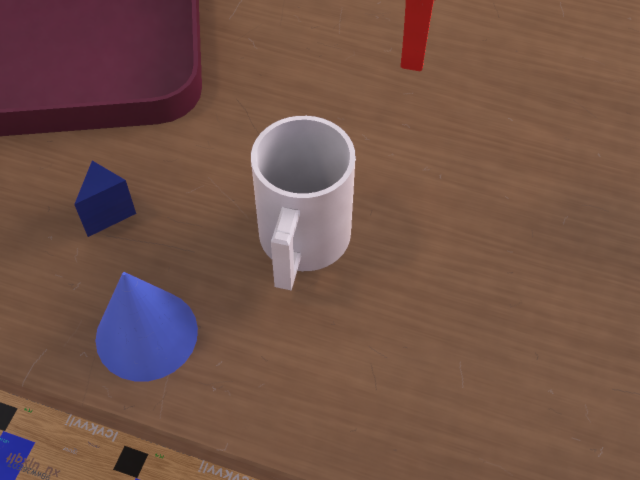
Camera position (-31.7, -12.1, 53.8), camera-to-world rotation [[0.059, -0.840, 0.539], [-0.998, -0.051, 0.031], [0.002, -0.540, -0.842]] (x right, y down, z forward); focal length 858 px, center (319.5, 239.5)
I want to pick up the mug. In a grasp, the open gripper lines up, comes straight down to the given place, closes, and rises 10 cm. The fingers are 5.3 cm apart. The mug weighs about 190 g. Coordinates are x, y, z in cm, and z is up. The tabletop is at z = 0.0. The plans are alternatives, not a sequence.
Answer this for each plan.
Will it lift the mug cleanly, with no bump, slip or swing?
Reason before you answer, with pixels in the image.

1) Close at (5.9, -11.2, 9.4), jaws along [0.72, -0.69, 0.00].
Open fingertips: (309, 147) and (366, 106)
Their height above the table: 9.4 cm
Way in: clear.
Between the pads: nothing. They close 0.2 cm short of it.
Answer: No

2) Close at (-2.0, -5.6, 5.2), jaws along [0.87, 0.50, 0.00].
Open fingertips: (231, 224) and (264, 285)
Their height above the table: 5.2 cm
Way in: clear.
Between the pads: nothing. They close 0.6 cm to the side of it.
Answer: No

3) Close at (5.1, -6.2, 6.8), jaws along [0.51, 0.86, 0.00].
Open fingertips: (235, 139) and (297, 173)
Their height above the table: 6.8 cm
Way in: clear.
The fingers overlap it by 2.3 cm from their tips.
Width at the pads: 0.3 cm
Once gripped, the pads press on it head-on.
Weight: about 190 g
Center of mass: (302, 207), 3.5 cm horizontally from the middle of where it's gripped
The pads can hold that.
Answer: Yes

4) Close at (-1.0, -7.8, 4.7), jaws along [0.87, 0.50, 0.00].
Open fingertips: (265, 219) and (298, 278)
Their height above the table: 4.7 cm
Way in: a finger hits the mug at (263, 176).
Answer: No

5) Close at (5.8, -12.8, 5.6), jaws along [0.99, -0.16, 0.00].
Open fingertips: (352, 192) and (367, 134)
Their height above the table: 5.6 cm
Way in: a finger hits the mug at (353, 163).
Answer: No
